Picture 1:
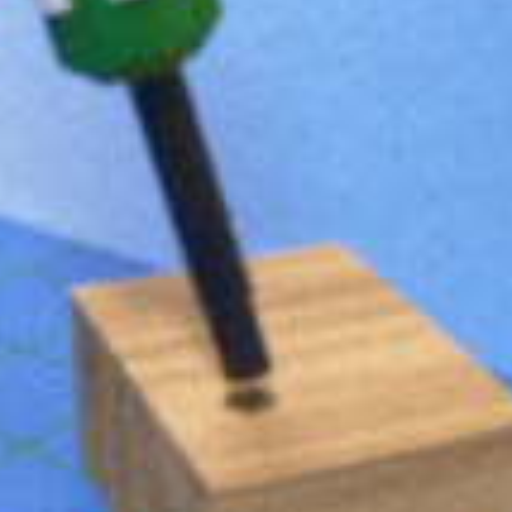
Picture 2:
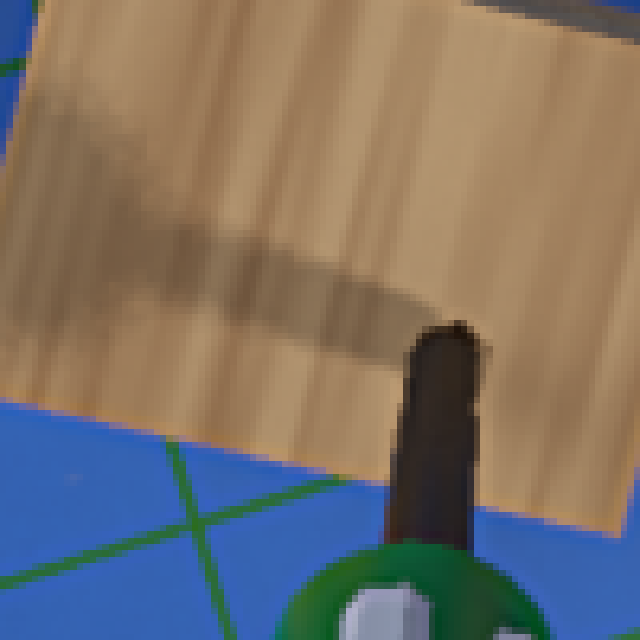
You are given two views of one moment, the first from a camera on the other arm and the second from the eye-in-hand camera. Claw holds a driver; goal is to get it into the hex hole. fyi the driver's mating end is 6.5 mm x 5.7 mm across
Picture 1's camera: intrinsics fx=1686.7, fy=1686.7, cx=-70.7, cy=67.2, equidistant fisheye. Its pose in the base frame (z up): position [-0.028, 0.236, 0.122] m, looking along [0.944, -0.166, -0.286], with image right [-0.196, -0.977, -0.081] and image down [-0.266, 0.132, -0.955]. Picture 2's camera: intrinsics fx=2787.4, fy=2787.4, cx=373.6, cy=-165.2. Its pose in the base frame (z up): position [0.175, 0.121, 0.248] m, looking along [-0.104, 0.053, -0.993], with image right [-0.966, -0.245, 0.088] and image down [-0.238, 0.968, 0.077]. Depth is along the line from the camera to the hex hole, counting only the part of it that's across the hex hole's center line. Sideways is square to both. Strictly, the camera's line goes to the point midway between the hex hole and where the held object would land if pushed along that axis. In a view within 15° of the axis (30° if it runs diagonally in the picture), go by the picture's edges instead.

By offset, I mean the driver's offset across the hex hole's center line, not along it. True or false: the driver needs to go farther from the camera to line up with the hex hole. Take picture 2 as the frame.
True
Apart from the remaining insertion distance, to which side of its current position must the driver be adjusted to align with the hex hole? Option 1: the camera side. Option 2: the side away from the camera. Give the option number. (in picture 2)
2
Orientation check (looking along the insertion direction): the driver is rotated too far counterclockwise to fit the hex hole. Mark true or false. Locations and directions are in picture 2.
True
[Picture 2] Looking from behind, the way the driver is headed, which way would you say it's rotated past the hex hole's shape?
Counterclockwise.
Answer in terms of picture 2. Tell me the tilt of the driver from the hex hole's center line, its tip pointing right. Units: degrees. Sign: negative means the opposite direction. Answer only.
13.0
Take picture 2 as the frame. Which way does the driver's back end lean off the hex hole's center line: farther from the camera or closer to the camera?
Farther
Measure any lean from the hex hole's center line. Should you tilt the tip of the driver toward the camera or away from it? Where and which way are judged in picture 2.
away
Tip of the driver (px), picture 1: (249, 372)
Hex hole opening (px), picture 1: (250, 401)
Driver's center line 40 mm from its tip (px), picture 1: (147, 57)
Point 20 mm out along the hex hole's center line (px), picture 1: (249, 244)
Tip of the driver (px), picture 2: (444, 366)
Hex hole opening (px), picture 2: (451, 361)
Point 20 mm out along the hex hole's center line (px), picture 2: (482, 432)
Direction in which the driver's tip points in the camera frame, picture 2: [0.07, -0.29, 0.96]
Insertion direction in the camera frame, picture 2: [-0.09, -0.08, 0.99]
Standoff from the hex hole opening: 3.3 mm
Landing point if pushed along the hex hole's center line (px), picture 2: (439, 355)
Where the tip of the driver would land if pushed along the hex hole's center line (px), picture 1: (249, 396)
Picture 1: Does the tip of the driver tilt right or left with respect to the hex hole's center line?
Right
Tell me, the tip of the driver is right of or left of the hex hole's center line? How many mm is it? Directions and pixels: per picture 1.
Left, 0.1 mm
